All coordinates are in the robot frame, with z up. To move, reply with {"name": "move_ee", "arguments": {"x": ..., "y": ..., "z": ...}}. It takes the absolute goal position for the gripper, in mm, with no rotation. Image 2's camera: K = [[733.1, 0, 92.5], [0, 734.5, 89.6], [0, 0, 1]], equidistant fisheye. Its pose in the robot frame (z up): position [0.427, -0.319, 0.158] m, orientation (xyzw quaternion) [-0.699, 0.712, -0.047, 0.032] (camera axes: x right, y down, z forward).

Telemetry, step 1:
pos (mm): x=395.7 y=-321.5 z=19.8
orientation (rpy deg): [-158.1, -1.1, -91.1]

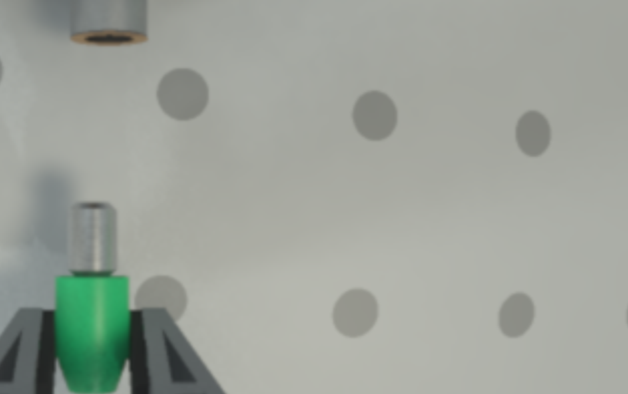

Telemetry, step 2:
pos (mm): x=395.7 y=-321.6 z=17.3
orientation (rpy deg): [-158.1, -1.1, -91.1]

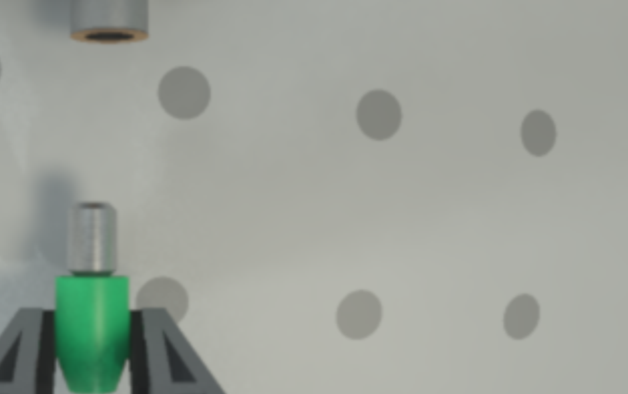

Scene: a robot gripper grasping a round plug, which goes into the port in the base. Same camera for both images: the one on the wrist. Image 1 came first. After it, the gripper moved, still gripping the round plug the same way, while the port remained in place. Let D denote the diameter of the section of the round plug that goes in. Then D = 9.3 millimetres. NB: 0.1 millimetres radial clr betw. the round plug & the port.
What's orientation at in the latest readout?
[-158.1, -1.1, -91.1]

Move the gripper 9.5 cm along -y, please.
{"name": "move_ee", "arguments": {"x": 395.7, "y": -416.6, "z": 17.3}}
